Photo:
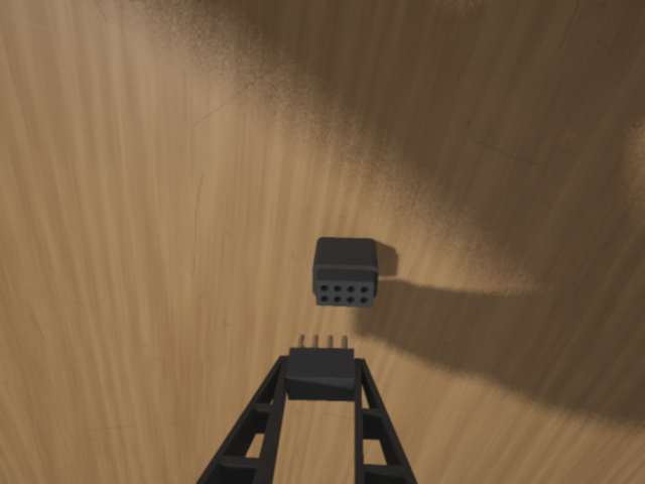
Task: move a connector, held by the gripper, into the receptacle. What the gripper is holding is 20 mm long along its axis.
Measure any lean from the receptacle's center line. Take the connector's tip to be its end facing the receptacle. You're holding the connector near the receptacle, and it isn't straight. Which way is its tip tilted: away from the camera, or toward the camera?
toward
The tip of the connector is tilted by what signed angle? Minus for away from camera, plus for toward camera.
+2.9°
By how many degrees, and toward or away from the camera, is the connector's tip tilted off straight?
2.9 degrees, toward the camera.
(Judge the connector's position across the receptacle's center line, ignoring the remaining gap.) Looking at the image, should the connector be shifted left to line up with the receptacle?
No
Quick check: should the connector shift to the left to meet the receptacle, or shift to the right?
It should shift to the right.
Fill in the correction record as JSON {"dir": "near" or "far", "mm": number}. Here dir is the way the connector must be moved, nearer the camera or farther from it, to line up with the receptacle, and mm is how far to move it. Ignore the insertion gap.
{"dir": "near", "mm": 7.9}
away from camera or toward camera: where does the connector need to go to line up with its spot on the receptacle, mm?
toward camera, 7.9 mm
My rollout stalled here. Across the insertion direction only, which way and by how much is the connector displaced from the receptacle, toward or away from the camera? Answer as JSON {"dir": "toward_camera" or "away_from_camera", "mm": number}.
{"dir": "away_from_camera", "mm": 7.9}
